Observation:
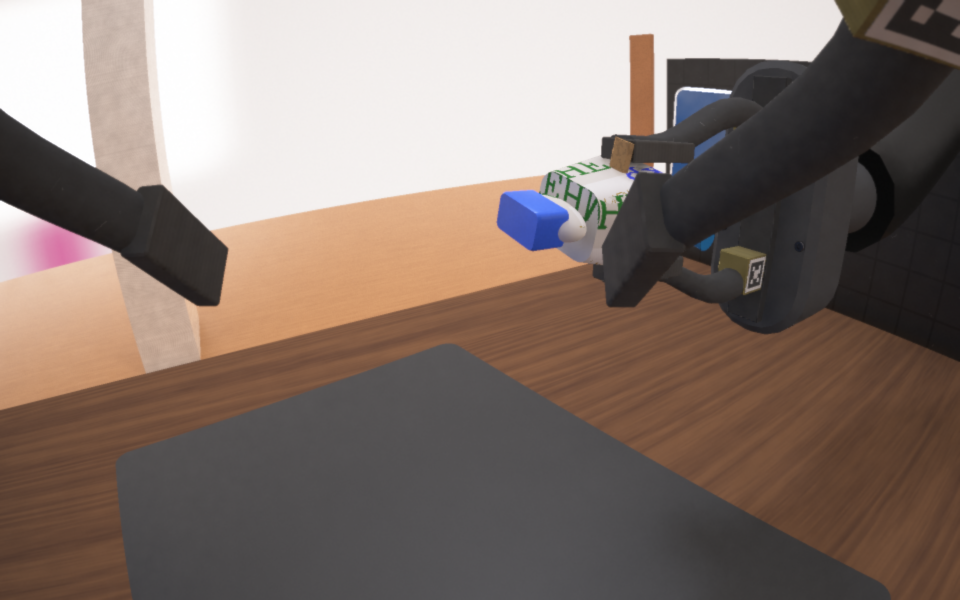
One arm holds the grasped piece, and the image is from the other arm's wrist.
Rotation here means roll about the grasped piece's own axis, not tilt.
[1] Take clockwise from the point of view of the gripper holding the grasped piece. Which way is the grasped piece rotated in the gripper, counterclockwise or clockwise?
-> counterclockwise

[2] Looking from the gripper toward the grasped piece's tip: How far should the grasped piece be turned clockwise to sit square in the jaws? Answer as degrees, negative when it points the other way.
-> 12.3

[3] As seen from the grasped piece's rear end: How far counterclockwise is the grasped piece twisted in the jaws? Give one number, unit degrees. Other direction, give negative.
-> 12.3
